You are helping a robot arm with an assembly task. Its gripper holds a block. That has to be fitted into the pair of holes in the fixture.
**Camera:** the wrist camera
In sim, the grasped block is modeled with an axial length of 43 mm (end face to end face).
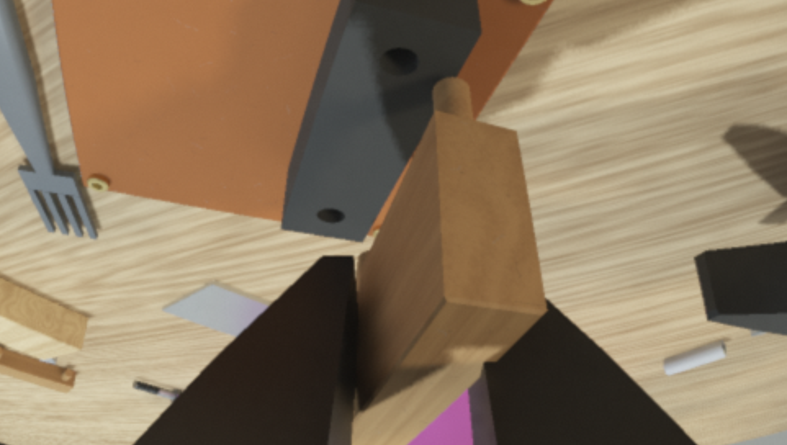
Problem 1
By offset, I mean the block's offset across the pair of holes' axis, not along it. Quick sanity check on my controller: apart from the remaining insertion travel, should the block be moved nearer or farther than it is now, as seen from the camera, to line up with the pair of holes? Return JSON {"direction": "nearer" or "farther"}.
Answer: {"direction": "nearer"}

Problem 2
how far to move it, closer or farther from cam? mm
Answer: closer, 4 mm

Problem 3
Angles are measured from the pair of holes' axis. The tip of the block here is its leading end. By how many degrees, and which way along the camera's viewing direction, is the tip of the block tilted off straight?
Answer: 8° away from the camera

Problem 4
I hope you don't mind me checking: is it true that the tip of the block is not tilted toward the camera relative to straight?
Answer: Yes

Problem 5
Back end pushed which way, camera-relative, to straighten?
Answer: Away from the camera.

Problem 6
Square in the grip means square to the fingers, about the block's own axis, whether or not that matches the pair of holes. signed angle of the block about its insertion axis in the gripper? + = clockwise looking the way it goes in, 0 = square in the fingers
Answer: +18°

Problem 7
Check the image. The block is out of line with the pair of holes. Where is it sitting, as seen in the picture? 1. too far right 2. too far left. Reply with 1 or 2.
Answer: 1

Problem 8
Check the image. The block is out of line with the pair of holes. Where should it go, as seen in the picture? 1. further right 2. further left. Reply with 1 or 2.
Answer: 2

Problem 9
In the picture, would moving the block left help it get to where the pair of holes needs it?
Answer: Yes
